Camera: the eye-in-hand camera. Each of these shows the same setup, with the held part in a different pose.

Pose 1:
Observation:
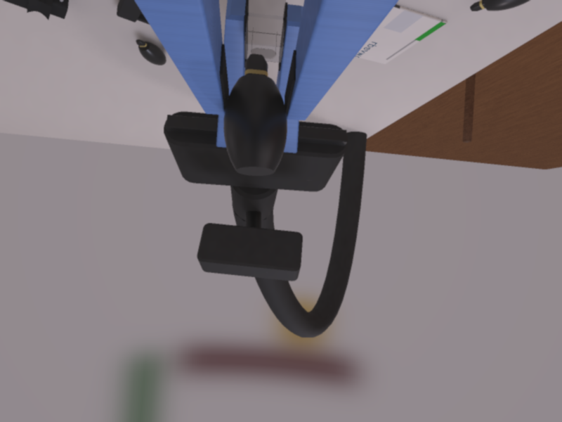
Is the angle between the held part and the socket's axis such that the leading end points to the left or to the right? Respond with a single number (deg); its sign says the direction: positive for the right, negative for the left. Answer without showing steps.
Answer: -3

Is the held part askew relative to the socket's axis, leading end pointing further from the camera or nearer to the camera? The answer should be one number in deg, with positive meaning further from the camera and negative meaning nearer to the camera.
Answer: 0

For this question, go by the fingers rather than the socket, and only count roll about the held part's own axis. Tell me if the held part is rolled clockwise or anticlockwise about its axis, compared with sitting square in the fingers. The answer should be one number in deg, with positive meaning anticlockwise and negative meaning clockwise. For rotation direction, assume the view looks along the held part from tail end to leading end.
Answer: -5

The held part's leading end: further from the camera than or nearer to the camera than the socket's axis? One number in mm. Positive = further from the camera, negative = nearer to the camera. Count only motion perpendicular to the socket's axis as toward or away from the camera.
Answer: -4.4
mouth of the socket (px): [263, 53]

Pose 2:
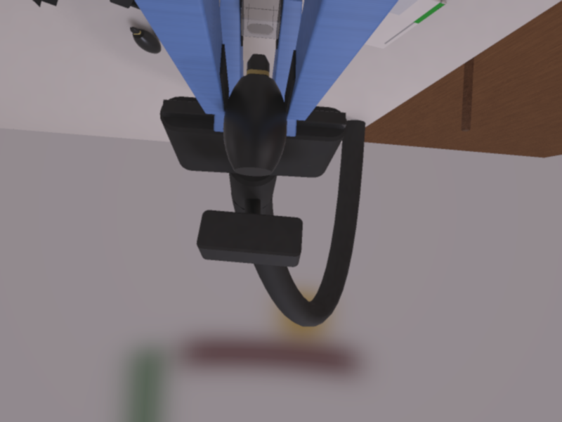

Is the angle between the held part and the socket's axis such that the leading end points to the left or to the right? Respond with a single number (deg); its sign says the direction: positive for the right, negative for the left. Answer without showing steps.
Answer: 0

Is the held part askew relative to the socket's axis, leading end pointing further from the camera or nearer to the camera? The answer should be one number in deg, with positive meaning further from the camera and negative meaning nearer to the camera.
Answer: 0

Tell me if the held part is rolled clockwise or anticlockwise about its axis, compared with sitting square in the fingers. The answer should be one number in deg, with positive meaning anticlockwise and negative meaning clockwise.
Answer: 0

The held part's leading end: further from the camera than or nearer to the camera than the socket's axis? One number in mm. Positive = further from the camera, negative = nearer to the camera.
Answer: 0.0
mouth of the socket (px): [260, 29]

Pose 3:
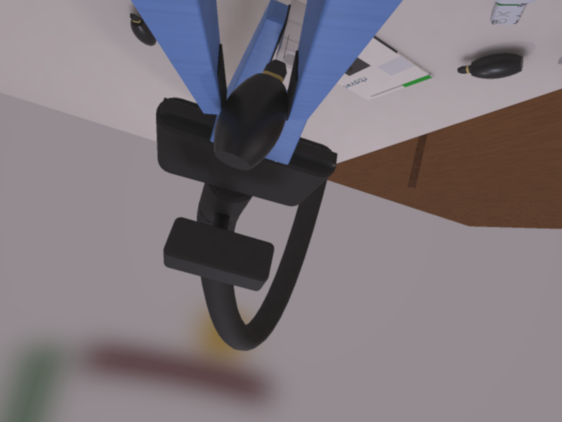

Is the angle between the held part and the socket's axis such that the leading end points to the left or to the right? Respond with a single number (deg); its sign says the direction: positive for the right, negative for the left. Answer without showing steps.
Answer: 10

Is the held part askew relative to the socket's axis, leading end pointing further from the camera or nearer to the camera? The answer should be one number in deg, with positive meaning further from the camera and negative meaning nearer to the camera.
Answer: 4

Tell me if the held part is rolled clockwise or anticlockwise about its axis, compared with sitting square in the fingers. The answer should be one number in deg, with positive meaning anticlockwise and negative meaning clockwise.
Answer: 0

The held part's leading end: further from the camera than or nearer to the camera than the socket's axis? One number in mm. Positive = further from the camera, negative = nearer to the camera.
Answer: -2.1
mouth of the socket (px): [295, 61]

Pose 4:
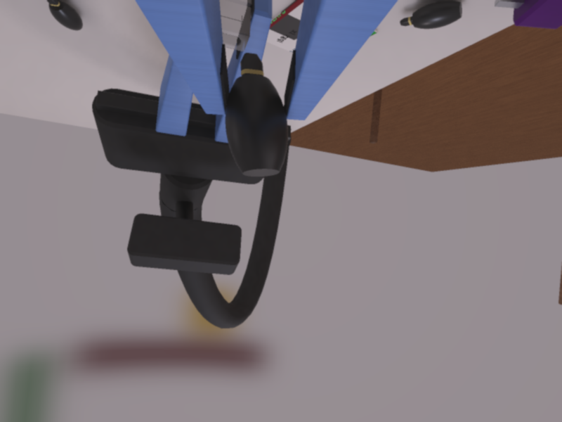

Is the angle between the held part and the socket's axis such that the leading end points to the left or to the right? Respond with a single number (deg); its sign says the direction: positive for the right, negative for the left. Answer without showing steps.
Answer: -8

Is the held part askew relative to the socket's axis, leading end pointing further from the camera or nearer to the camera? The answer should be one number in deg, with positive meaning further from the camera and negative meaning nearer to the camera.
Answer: -2

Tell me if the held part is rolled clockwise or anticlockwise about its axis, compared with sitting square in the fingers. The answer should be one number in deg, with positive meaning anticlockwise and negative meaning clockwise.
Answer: -15

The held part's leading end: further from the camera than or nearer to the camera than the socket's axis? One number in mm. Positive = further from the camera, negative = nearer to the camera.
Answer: 0.6
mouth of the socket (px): [227, 39]

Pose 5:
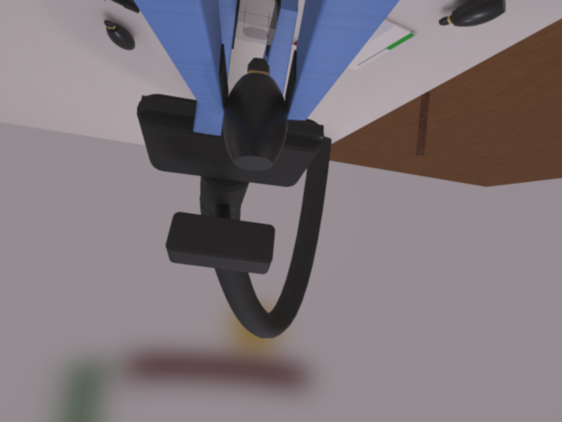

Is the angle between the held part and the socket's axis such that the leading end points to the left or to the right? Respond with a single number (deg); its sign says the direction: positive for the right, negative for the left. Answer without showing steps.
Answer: -1

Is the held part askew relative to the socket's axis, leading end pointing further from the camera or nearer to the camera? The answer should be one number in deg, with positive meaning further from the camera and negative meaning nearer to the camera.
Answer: 9

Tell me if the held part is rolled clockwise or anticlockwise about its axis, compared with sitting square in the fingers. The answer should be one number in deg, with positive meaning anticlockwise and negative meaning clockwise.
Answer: -3

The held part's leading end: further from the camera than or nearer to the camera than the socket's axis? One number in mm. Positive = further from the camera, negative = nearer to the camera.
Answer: 1.3
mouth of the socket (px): [255, 33]

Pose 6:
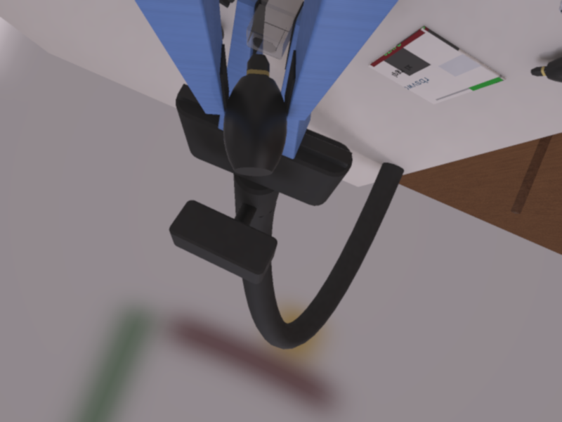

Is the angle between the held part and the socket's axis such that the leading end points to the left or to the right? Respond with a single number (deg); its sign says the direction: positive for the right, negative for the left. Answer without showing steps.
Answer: -20

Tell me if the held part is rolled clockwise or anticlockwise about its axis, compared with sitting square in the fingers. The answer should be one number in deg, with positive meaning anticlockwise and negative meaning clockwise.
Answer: 0

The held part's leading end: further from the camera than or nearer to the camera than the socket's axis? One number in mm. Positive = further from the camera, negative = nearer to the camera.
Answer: -0.2
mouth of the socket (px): [264, 45]

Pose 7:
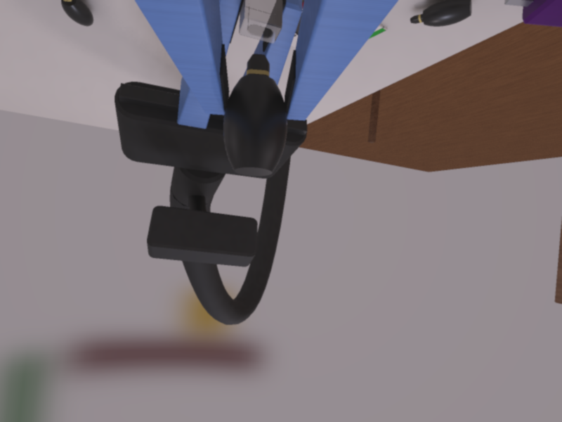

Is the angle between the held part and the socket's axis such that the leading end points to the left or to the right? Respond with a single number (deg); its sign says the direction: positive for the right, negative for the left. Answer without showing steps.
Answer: 0

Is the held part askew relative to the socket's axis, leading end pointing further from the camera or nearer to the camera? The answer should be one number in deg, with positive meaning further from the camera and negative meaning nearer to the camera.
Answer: 0

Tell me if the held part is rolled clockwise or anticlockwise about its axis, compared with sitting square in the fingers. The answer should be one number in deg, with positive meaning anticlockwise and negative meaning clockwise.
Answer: 0

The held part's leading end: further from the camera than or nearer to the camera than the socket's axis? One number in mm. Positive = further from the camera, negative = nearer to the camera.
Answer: 0.0
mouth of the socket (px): [260, 31]

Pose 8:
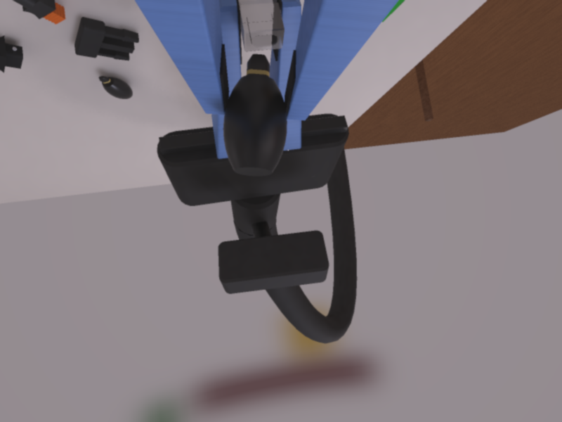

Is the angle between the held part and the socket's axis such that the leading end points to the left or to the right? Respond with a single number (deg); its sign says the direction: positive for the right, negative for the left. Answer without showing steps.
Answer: 12

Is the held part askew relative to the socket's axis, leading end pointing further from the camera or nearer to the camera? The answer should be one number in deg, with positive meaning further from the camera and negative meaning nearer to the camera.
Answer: -3

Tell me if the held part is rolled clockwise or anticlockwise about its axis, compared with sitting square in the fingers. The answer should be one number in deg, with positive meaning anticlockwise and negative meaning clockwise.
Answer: 0

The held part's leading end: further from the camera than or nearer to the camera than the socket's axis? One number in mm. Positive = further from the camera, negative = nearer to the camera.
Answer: 3.7
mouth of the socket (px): [264, 41]
